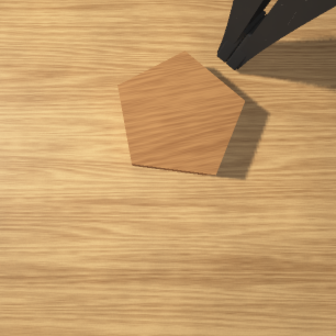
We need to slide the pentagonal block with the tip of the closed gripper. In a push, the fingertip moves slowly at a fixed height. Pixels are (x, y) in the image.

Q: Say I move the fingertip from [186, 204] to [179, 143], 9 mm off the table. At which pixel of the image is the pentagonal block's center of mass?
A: [176, 117]

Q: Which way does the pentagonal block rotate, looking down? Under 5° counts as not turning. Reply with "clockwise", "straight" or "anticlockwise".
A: straight
